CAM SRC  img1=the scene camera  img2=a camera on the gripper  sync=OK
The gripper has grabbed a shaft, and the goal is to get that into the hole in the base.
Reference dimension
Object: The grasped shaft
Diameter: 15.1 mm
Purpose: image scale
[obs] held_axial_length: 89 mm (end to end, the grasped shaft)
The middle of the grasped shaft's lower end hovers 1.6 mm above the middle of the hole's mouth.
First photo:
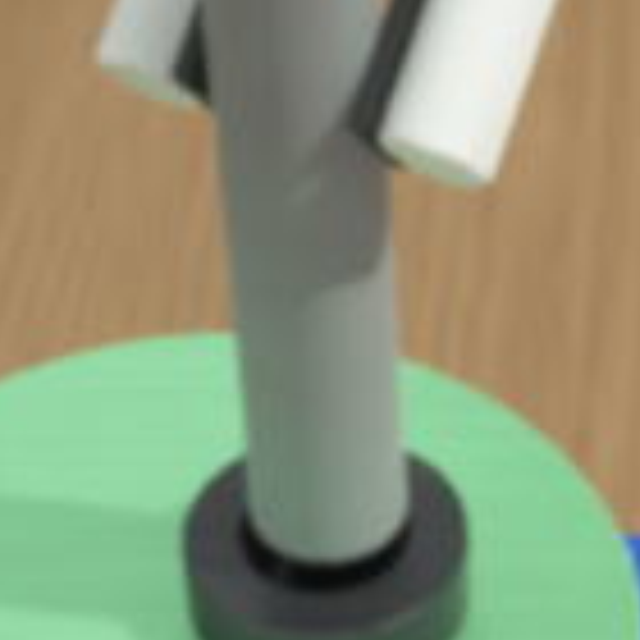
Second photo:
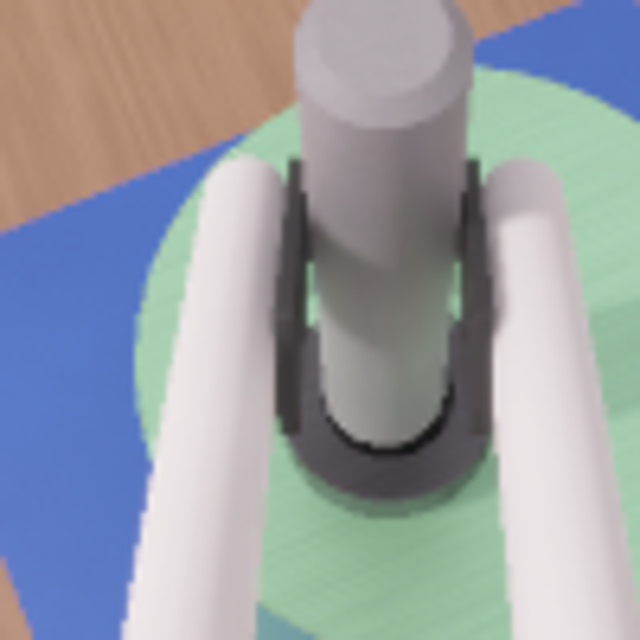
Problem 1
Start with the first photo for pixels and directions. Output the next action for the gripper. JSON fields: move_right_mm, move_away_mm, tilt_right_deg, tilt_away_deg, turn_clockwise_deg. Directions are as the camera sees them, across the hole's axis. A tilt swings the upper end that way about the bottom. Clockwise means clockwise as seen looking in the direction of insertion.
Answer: {"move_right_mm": -0.6, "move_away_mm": 0.0, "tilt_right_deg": 0, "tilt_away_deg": 0, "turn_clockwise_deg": 0}
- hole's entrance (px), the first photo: (324, 530)
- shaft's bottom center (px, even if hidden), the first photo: (329, 518)
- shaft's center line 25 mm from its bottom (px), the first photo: (315, 328)
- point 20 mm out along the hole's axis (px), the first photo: (313, 380)
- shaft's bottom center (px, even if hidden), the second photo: (384, 393)
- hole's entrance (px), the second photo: (388, 395)
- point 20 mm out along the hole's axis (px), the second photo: (388, 340)
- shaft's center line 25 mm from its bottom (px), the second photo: (384, 321)
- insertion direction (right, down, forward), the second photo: [0.00, 0.40, 0.92]
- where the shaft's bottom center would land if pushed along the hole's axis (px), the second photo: (384, 397)
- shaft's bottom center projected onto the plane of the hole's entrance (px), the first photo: (330, 530)

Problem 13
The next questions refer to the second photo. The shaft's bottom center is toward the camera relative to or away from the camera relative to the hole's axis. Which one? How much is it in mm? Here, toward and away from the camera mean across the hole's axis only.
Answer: 0 mm
